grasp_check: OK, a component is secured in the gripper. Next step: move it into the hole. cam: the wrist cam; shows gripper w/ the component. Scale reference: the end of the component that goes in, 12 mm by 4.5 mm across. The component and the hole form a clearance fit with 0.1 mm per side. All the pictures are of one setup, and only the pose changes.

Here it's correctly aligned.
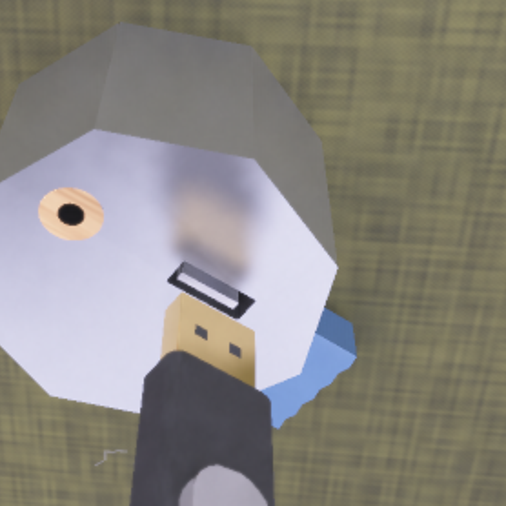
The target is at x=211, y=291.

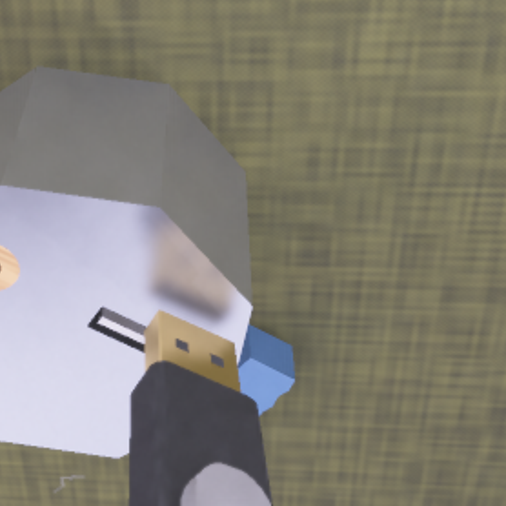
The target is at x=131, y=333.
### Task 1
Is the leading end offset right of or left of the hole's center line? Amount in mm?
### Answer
right, 8.1 mm
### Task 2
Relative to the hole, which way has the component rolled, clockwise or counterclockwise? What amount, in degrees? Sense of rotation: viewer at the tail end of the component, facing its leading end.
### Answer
counterclockwise, 2°
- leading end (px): x=189, y=336
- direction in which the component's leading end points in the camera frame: [0.03, -0.41, 0.91]

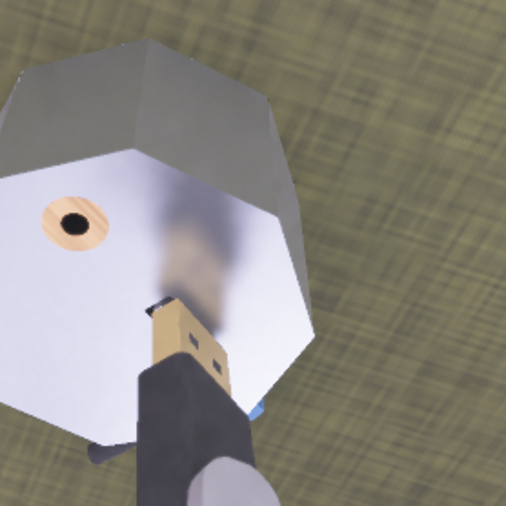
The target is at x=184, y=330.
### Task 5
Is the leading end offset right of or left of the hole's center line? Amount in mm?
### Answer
right, 0.8 mm
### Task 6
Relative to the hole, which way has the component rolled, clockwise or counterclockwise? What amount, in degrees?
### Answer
clockwise, 3°
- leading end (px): x=189, y=332
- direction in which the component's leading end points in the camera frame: [0.03, -0.43, 0.90]

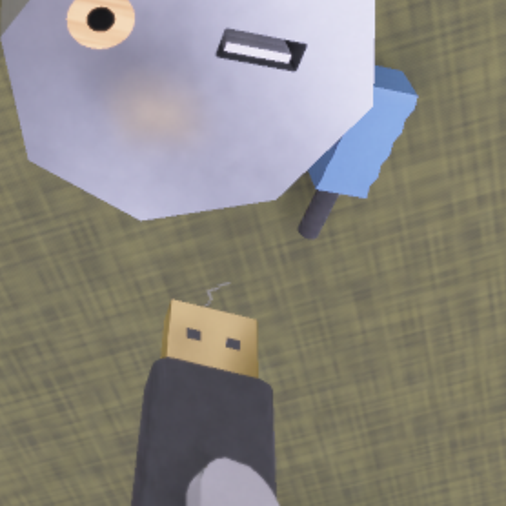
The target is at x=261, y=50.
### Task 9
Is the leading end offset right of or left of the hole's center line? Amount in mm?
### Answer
left, 17.3 mm
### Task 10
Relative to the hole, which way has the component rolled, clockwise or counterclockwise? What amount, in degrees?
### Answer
counterclockwise, 3°
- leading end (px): x=210, y=320
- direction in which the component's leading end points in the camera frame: [0.12, -0.49, 0.86]
